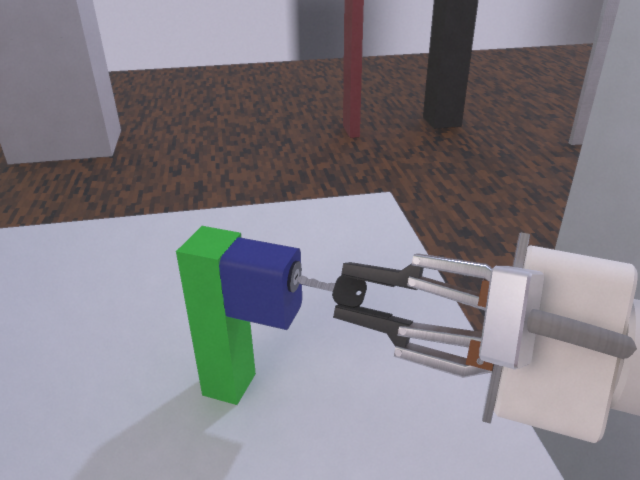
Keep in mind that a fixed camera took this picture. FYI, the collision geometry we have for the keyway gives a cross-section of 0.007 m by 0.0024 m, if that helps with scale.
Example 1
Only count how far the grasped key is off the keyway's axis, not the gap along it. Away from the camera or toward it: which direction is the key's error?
Toward the camera.
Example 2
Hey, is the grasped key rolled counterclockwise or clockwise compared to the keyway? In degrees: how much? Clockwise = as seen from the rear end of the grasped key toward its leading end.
Can't tell exactly from this view: somewhere between 17° counterclockwise and 69° counterclockwise. I'd look again from closer, or from another side.
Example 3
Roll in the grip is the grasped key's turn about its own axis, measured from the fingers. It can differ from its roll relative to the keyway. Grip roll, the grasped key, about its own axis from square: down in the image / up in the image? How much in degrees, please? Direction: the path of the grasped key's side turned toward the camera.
Hard to tell from this view: probably between 47° up and 5° down. A closer look or another angle would help.
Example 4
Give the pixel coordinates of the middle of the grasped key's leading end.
[297, 279]
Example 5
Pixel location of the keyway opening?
[296, 276]
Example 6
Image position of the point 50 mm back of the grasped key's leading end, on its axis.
[362, 293]
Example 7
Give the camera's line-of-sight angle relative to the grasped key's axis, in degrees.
71°
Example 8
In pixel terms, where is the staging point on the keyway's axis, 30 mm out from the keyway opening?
[333, 284]
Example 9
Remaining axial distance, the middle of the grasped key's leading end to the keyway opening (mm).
7.0 mm
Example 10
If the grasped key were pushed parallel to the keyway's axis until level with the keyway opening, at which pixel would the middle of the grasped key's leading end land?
[289, 277]
